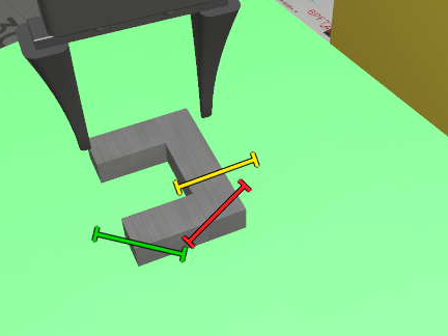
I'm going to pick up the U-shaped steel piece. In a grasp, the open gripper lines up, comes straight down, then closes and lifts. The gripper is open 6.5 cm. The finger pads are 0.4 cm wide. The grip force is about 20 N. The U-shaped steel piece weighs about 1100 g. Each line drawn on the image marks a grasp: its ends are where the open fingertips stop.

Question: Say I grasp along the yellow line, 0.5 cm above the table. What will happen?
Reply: It's held firmly, and lifts cleanly.
